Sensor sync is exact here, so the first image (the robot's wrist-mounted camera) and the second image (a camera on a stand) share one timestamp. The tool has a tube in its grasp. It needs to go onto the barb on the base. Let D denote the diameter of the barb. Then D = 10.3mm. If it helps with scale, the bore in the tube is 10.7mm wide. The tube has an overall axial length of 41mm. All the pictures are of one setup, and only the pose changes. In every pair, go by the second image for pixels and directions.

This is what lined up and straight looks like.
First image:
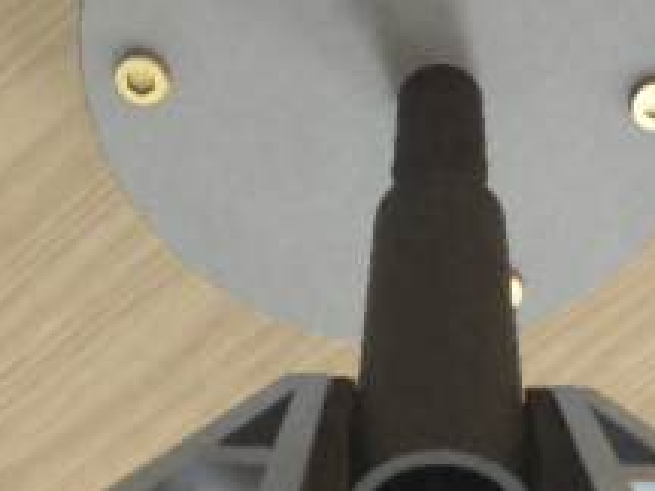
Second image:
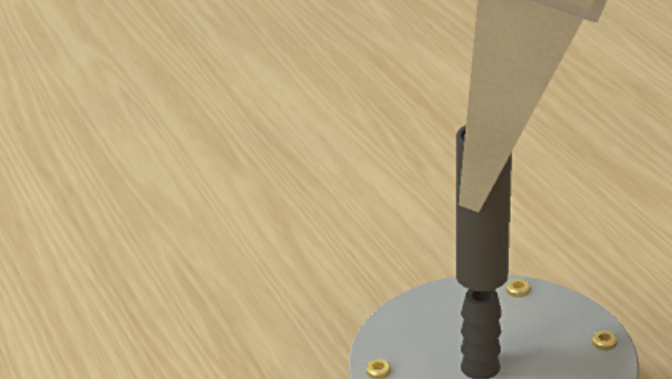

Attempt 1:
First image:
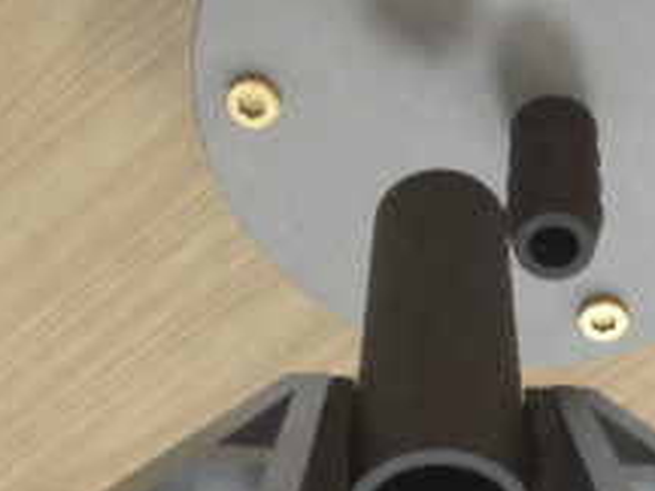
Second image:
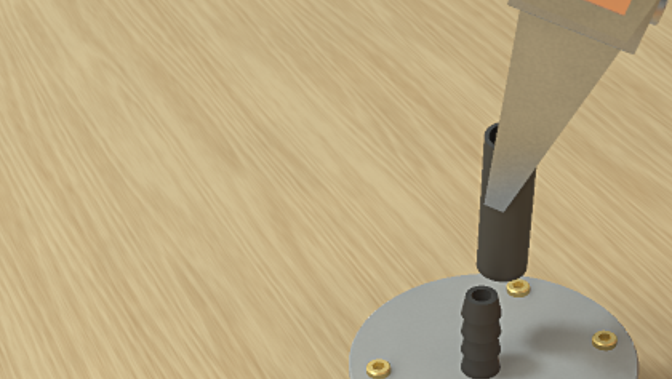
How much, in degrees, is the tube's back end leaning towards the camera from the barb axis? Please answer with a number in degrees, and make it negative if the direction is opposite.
5
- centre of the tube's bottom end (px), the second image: [501, 266]
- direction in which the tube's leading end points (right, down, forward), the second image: [0.06, 0.72, 0.69]

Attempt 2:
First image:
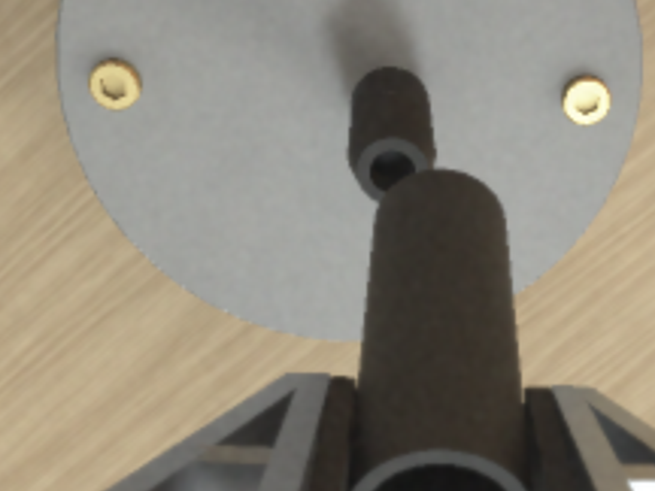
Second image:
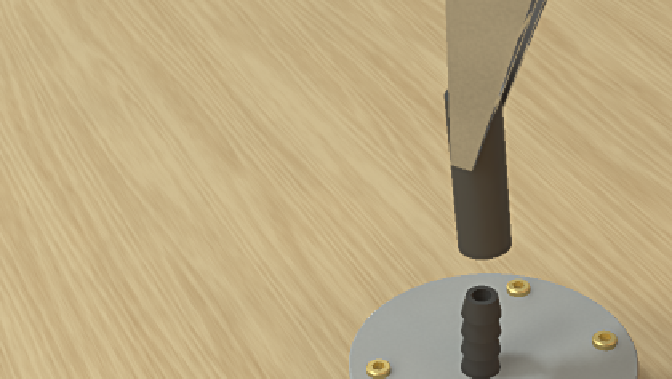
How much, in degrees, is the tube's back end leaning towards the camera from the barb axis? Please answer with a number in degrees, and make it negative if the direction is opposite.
-4
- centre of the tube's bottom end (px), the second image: [485, 246]
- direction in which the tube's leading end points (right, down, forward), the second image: [0.15, 0.82, 0.55]

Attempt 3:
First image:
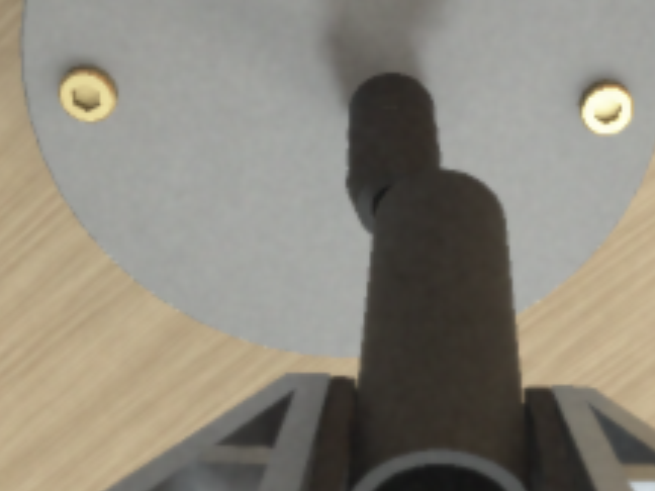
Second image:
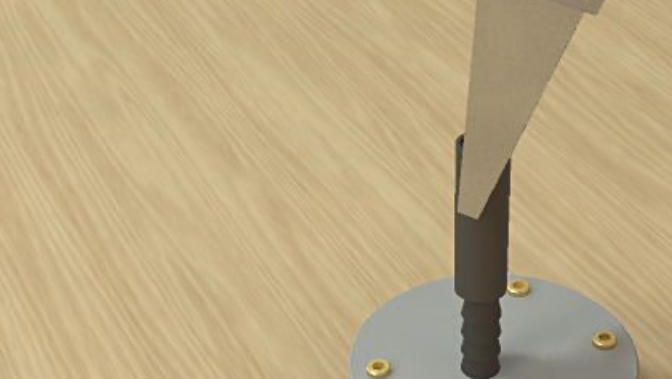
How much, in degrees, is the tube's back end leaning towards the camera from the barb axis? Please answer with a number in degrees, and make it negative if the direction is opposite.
-3
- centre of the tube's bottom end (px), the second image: [480, 289]
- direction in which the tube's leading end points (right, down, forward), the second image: [0.07, 0.82, 0.57]

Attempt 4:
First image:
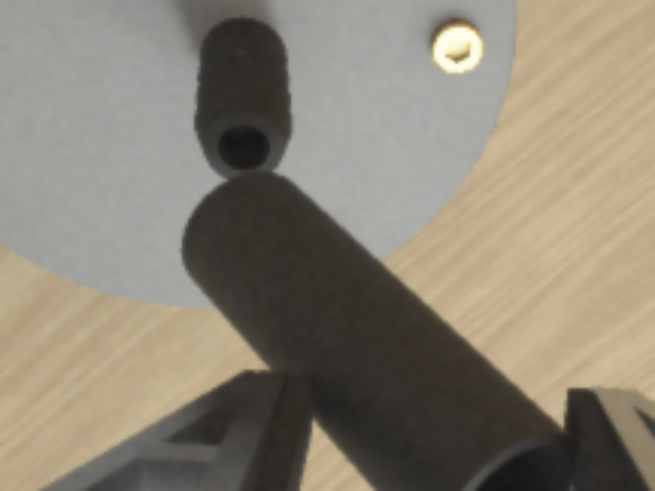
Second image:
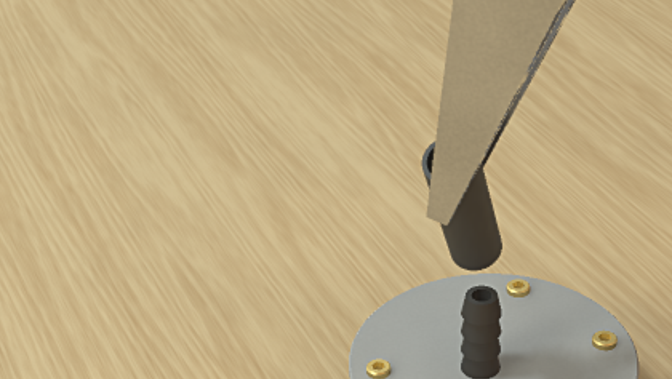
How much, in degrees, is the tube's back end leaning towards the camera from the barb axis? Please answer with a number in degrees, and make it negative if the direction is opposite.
26
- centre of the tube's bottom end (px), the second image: [476, 248]
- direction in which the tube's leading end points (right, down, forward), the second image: [0.27, 0.43, 0.86]
